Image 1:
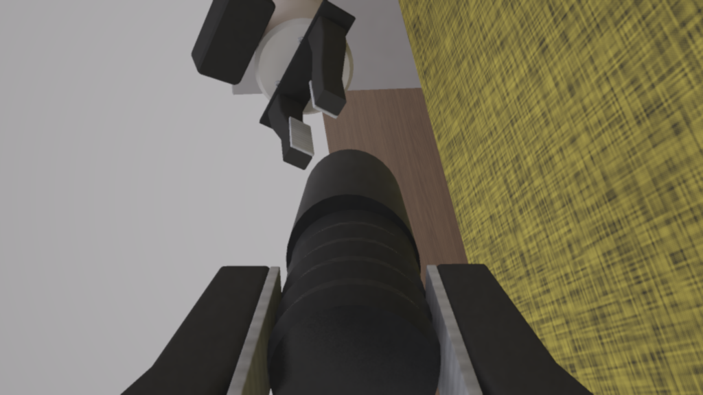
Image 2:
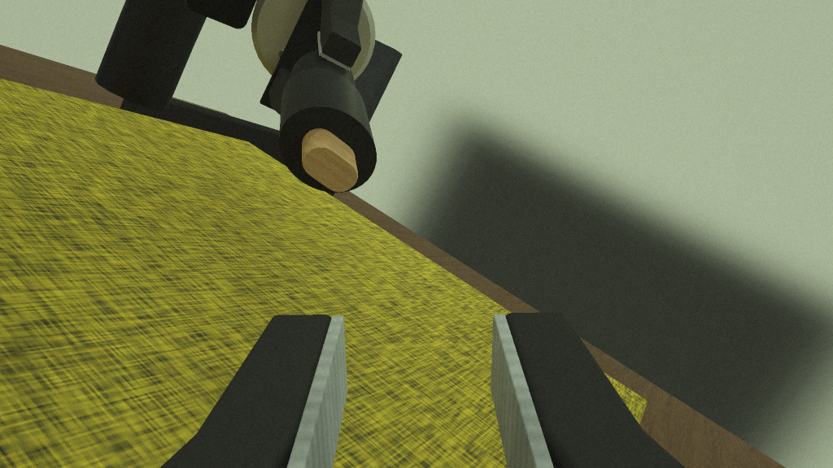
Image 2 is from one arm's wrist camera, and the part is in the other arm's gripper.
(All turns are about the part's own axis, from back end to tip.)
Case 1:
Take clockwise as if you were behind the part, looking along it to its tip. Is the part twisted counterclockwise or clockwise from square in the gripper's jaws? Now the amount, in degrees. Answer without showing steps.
13 degrees counterclockwise
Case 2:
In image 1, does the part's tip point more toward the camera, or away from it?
Away
